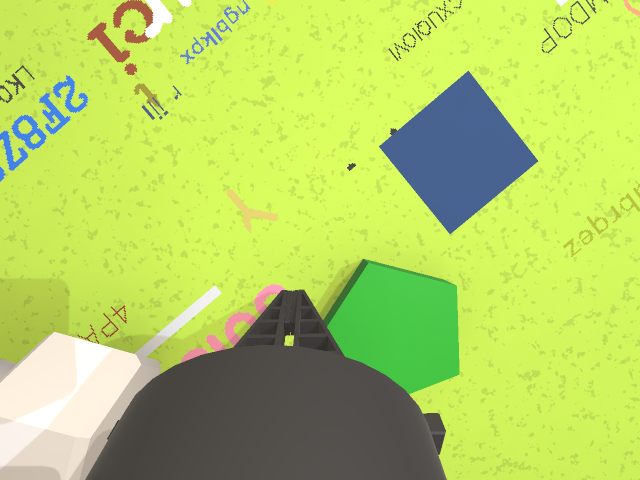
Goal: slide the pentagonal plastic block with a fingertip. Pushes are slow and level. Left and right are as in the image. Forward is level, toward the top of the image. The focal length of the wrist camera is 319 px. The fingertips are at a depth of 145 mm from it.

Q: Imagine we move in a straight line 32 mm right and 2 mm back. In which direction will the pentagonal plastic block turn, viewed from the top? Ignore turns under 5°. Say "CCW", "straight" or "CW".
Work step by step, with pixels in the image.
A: The push goes from [293, 296] to [362, 300].
In the image, it goes mostly right.
The center of mass is at [391, 328].
The push's line passes above the center of mass.
Pushing right, above the center of mass, turns it clockwise.
Answer: CW
